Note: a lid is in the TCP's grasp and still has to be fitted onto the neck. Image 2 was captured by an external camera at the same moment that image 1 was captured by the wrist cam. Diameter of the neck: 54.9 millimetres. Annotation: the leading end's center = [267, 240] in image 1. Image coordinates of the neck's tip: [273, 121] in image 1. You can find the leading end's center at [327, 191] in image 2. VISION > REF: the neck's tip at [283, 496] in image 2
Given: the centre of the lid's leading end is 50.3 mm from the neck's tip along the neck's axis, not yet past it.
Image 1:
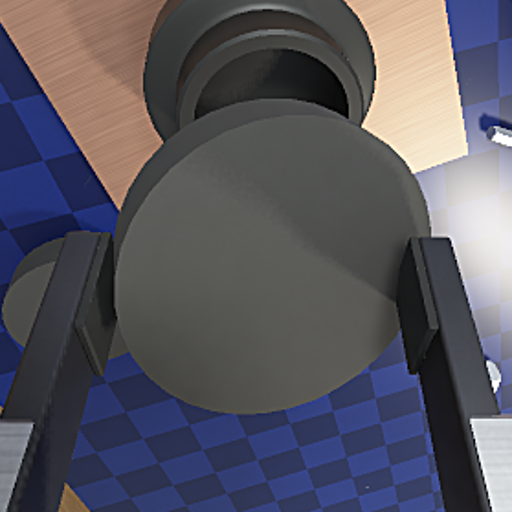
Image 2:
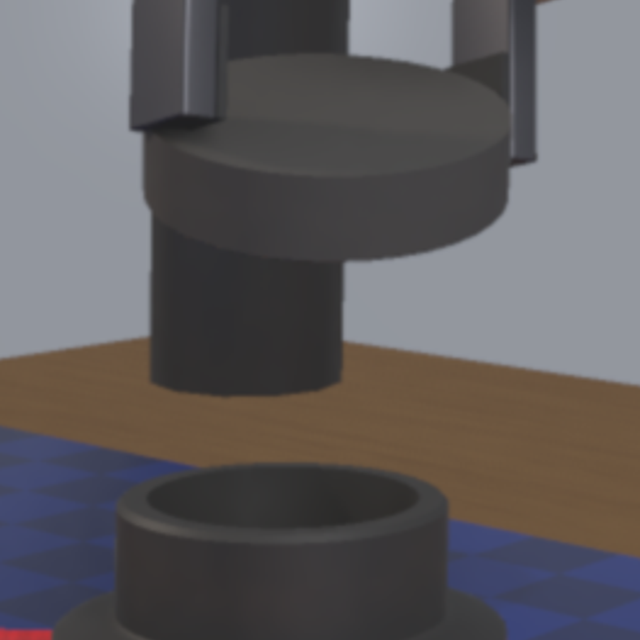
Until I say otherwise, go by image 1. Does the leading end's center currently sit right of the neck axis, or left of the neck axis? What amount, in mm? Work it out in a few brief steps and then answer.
Leading end at [267, 240], neck at [273, 121]
Gap along the axis ≈ 50.3 mm
Pushed straight on, it lands at [245, 124]
Its miss has a component of 28.0 px left
Scale that way ≈ 3.49 px/mm
Offset = 28.0 / 3.49 = 8.0 mm
Final answer: Left, 8.0 mm

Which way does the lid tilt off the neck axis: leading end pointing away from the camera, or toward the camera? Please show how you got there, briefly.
Leading end at [267, 240]
10 mm back along its center line: [281, 263]
If it were straight, that would be at [273, 274]
The difference has a component of 7.5 px toward the camera
At about 3.82 px/mm, that's 7.5 / 3.82 = 2.0 mm
Its tail end leans asin(2.0 / 10) = 12° that way, so its leading end points away from the camera
Final answer: Away
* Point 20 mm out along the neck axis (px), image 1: [283, 158]
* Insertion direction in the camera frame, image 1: [-0.18, -0.49, 0.85]
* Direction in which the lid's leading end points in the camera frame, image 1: [-0.33, -0.26, 0.91]
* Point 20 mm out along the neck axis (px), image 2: [285, 376]
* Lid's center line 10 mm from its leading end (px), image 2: [328, 135]
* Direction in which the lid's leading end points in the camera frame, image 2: [-0.05, 0.94, 0.34]
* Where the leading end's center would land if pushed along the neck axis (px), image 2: [323, 489]
